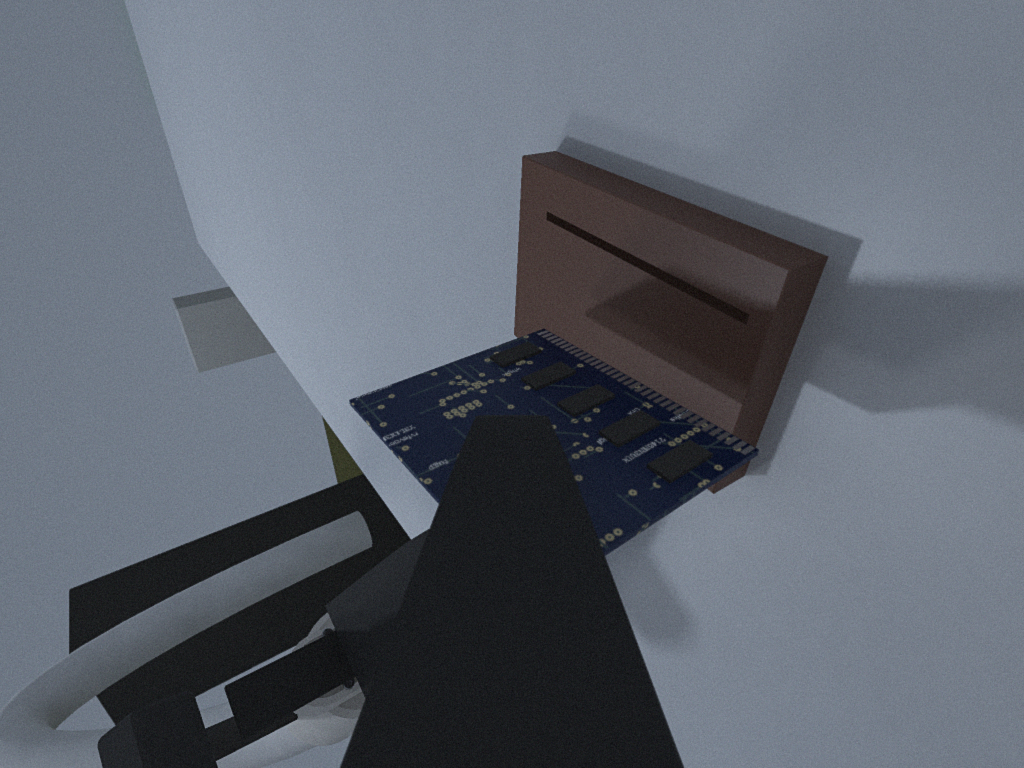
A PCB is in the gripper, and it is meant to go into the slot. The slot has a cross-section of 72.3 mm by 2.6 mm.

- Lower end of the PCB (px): (633, 381)
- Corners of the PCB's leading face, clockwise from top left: (547, 329), (753, 445), (752, 451), (547, 334)
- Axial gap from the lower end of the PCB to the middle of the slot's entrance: 10 mm
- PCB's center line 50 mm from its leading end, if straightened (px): (461, 451)
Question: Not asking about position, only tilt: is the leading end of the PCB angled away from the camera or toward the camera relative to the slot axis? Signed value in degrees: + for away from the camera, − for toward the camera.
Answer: 1
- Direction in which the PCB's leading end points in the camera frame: [0.81, -0.33, 0.49]
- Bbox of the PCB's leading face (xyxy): [547, 329, 753, 451]
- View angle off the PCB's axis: 50°
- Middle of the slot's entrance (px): (630, 259)
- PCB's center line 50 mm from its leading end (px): (466, 459)
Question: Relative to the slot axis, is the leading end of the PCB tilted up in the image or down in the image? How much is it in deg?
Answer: Up, 2°
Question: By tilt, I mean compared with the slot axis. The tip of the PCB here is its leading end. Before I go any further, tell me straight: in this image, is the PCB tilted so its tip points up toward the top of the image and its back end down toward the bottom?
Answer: Yes
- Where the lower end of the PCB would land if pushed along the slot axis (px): (661, 369)
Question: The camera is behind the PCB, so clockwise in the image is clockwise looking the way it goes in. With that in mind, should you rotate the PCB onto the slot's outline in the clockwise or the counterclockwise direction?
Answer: Rotate it in the clockwise direction.
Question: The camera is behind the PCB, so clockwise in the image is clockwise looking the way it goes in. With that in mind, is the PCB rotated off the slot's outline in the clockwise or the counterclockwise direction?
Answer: It's rotated off in the counterclockwise direction.
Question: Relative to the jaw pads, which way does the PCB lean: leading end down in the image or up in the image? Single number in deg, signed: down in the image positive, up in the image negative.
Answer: -1
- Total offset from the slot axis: 30 mm
